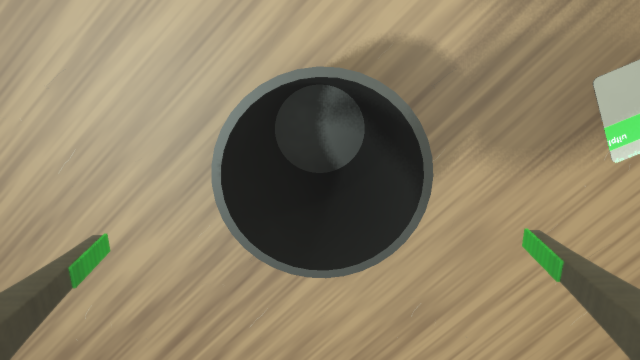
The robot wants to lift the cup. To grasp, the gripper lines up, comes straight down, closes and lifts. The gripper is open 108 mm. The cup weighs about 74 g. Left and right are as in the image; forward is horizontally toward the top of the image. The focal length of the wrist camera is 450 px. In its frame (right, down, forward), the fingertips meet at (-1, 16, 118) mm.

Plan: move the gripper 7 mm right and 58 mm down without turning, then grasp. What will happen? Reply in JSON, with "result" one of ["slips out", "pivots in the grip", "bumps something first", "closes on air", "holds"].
{"result": "holds"}

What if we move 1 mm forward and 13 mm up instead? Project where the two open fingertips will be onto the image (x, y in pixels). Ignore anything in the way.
(83, 263) and (548, 257)
